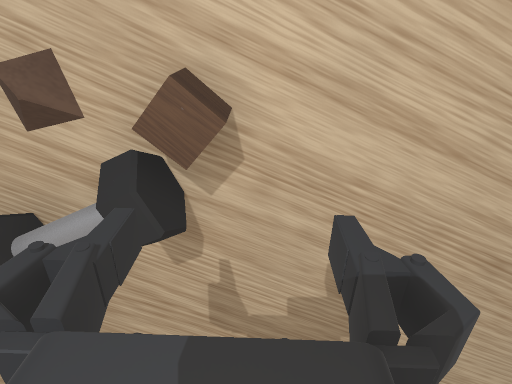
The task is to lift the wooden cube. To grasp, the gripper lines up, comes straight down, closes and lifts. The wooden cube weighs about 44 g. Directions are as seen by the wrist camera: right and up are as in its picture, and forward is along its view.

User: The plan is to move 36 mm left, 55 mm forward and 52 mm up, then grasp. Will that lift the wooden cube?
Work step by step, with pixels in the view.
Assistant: Open fingertips: [112, 133] and [249, 137]
Their height above the table: 49 mm
Way in: clear.
Between the pads: nothing. They close 7 mm short of it.
Answer: No

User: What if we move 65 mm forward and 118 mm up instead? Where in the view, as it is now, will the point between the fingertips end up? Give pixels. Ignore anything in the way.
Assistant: [241, 35]

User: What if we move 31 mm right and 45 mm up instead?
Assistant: [306, 127]

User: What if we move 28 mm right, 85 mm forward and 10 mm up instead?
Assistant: [283, 202]

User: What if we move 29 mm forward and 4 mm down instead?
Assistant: [238, 232]

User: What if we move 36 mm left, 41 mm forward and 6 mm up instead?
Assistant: [175, 212]

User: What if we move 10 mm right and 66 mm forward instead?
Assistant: [256, 219]

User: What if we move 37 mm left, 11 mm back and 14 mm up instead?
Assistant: [139, 200]

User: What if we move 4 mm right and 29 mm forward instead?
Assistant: [245, 225]
